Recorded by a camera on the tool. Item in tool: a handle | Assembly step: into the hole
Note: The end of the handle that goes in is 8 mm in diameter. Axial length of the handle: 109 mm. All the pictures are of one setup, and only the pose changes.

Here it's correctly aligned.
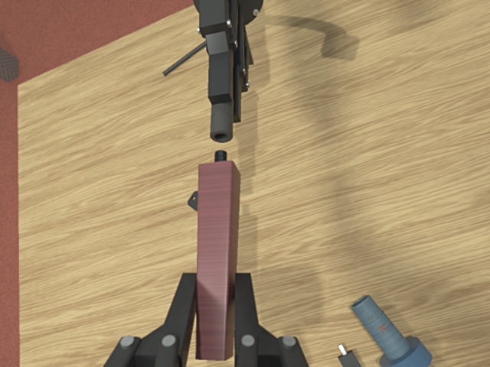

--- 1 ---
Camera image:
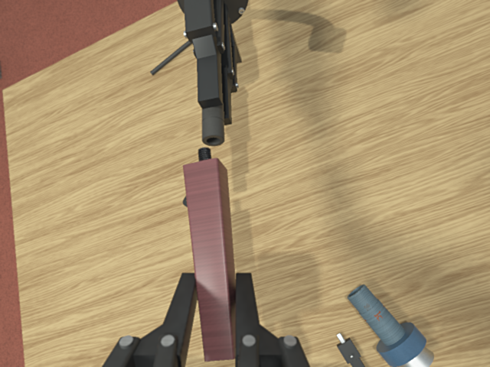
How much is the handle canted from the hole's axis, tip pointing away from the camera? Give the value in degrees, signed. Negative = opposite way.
-2
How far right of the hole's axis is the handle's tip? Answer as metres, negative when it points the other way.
-0.0056
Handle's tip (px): [204, 149]
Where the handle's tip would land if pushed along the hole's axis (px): [204, 134]
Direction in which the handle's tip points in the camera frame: [-0.12, -0.94, 0.31]
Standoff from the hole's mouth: 0.0103 m

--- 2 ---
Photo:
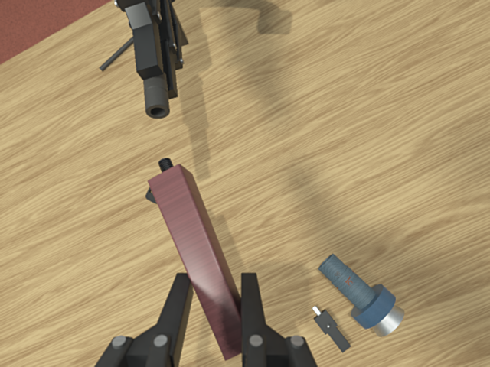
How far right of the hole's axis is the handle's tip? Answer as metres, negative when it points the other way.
0.0011
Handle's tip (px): [164, 160]
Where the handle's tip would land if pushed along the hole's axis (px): [160, 118]
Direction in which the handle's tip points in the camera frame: [-0.42, -0.85, 0.31]
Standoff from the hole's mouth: 0.0302 m

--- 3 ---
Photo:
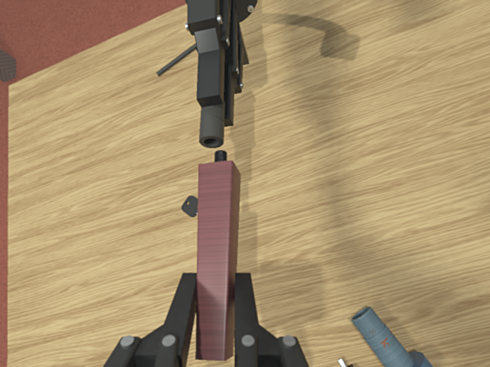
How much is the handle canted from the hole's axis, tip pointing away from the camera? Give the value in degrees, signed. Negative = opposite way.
0
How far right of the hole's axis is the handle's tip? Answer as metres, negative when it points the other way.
0.0059
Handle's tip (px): [220, 152]
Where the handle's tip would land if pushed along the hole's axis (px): [220, 151]
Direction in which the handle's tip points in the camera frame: [0.00, -0.93, 0.38]
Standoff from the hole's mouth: 0.0009 m

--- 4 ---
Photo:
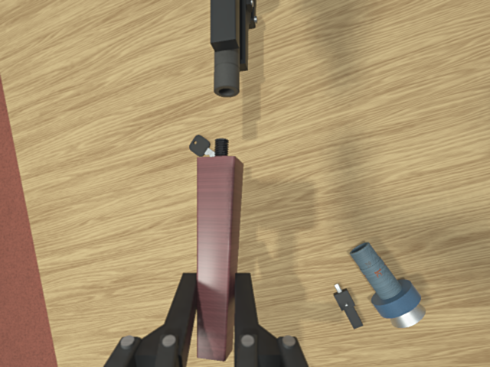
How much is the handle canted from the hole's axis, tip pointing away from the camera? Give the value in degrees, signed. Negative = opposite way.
-1
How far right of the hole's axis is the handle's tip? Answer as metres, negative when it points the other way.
-0.0023
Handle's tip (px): [221, 140]
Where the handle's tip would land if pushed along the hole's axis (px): [222, 92]
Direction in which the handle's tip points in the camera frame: [0.02, -0.99, 0.13]
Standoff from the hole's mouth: 0.0275 m

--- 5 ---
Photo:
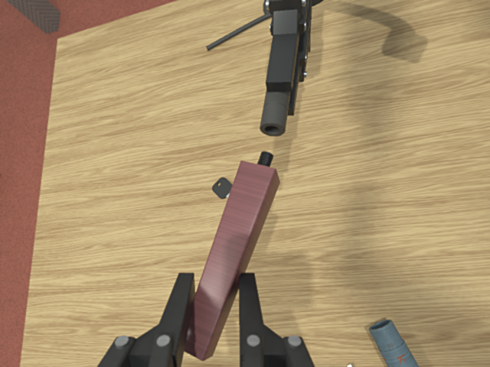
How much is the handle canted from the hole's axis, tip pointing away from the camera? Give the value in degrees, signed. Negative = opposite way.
-3
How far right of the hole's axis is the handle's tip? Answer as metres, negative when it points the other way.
-0.0005
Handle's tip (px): [267, 154]
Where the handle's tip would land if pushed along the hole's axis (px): [270, 138]
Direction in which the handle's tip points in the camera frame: [0.34, -0.90, 0.26]
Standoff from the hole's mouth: 0.0102 m

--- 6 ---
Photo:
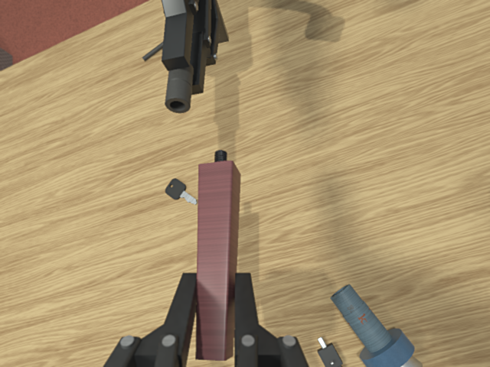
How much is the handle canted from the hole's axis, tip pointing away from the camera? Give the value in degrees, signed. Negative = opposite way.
0
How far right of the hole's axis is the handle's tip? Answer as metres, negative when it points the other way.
0.0270
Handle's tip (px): [220, 152]
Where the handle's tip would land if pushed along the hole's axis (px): [221, 126]
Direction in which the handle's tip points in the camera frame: [0.00, -0.93, 0.38]
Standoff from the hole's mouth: 0.0194 m

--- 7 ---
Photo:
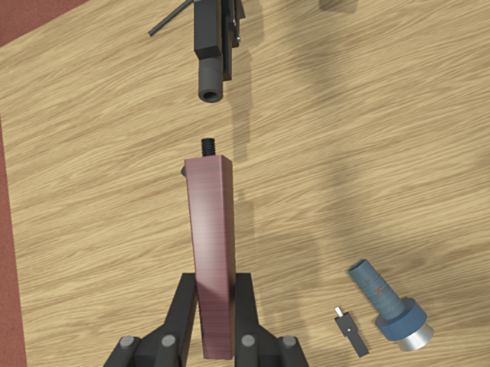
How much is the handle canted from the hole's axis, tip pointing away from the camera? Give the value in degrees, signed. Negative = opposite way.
-10
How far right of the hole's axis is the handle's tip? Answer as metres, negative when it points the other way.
-0.0014
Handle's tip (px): [207, 139]
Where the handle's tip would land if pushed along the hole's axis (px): [208, 93]
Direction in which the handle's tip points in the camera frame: [-0.07, -0.99, 0.10]
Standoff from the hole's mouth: 0.0285 m
